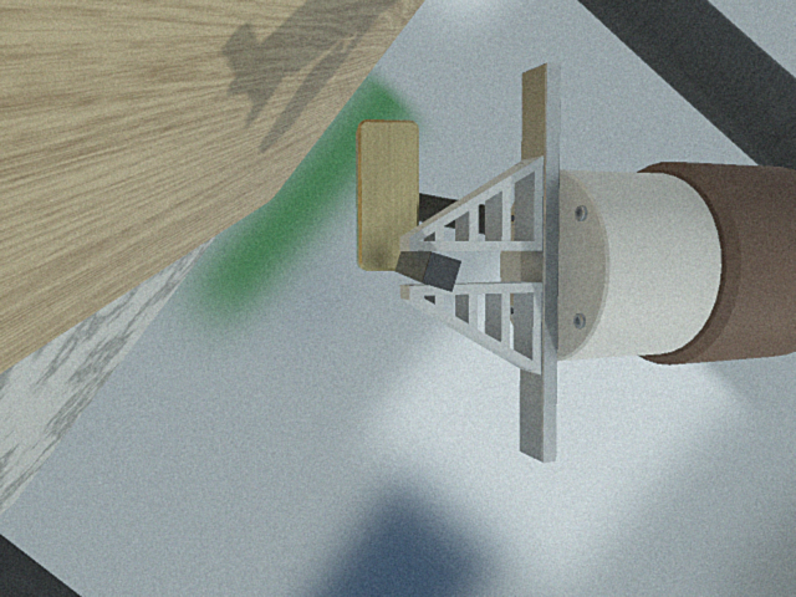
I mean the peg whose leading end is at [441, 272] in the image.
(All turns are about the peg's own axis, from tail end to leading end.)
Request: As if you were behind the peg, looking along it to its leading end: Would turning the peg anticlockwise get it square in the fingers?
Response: No

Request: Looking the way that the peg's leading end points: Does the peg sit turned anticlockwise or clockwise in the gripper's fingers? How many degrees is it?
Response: 17.2° anticlockwise

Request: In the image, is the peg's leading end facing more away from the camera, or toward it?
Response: Toward

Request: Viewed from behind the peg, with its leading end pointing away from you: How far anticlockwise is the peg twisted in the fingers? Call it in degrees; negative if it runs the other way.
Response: 17.2

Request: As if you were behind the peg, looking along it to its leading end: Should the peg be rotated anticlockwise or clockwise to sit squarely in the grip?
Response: Clockwise
